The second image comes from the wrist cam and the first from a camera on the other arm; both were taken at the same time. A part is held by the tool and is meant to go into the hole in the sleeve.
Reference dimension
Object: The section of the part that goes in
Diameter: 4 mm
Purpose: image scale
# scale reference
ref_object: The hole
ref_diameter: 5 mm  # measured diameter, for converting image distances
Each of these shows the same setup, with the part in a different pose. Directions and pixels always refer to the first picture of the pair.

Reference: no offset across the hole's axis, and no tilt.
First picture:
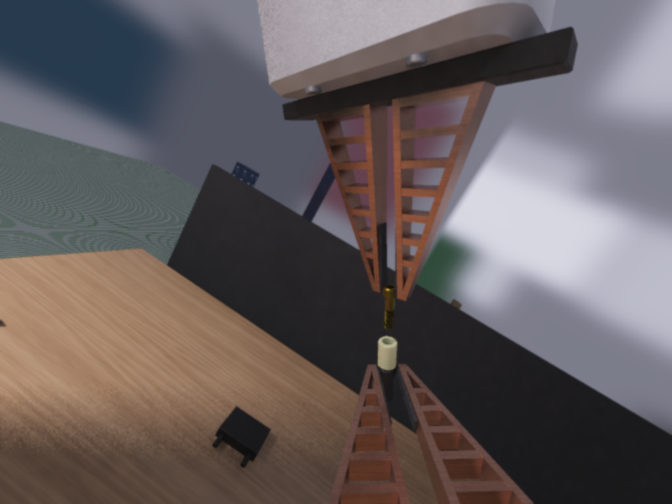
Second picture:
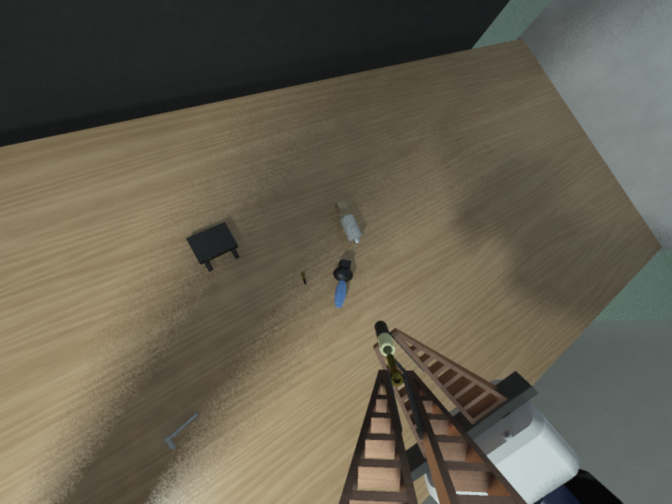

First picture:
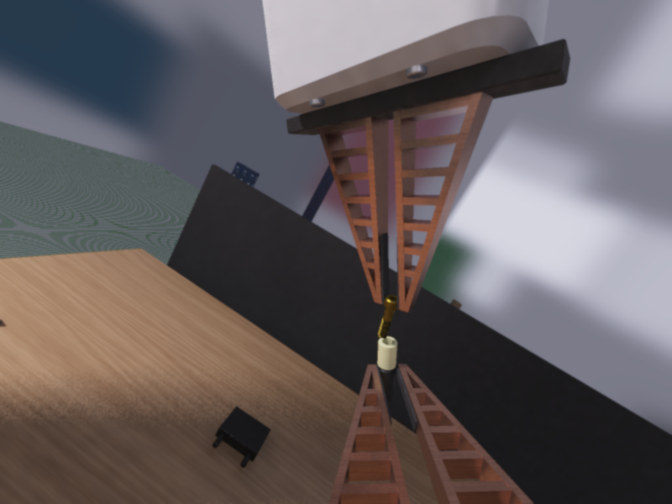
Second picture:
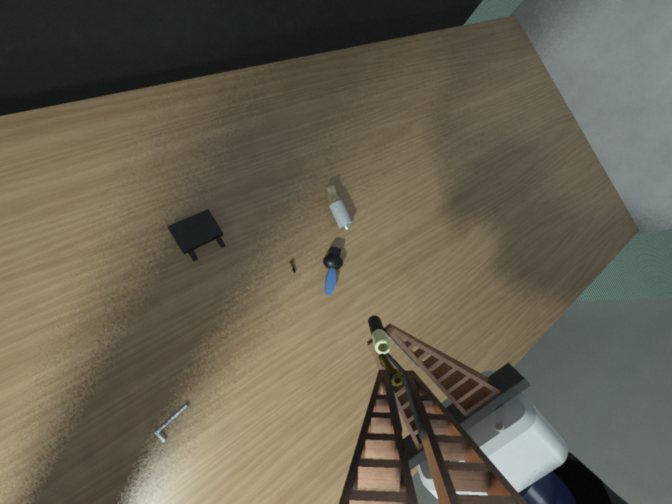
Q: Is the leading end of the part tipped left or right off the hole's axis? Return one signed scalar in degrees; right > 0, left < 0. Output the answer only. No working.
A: -11
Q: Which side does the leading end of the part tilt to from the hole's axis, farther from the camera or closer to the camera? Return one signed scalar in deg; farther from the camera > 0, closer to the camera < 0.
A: +4
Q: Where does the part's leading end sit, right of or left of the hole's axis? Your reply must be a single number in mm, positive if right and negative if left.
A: -2.4
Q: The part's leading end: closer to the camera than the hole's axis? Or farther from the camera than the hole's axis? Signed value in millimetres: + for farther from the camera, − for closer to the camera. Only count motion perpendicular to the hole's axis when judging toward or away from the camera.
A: -1.9
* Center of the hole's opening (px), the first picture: [387, 341]

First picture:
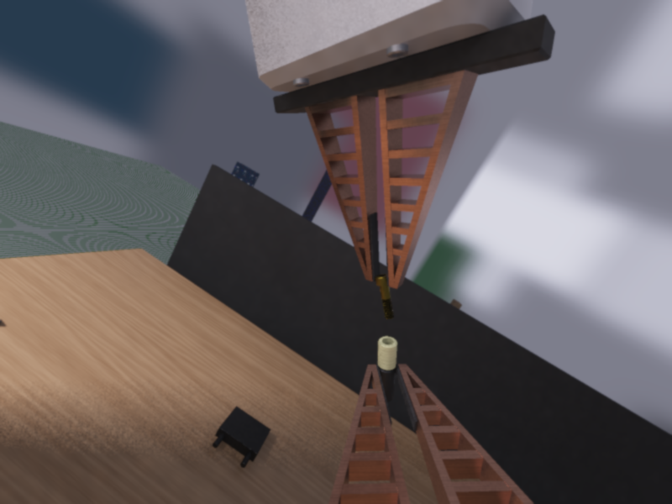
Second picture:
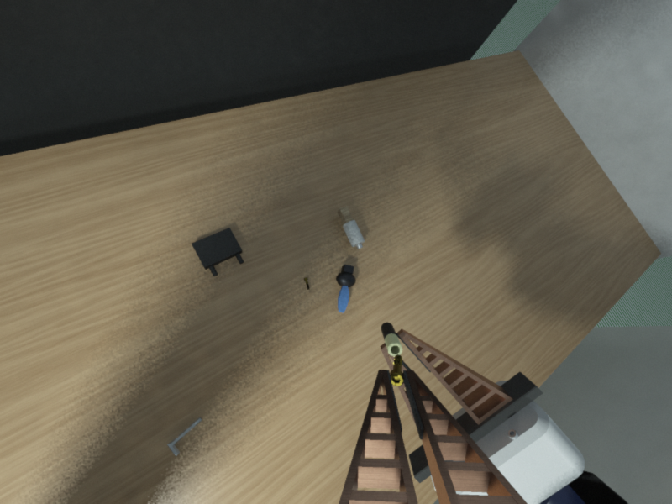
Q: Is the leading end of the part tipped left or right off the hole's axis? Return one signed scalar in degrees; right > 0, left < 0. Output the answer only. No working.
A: +12
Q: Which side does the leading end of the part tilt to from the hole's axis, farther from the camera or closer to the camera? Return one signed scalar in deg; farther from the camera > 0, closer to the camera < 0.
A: -6
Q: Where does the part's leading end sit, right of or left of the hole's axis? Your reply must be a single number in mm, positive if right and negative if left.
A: +0.2
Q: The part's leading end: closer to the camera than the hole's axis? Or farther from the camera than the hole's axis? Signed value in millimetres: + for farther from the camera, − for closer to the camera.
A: +1.3
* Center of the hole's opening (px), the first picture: [387, 341]
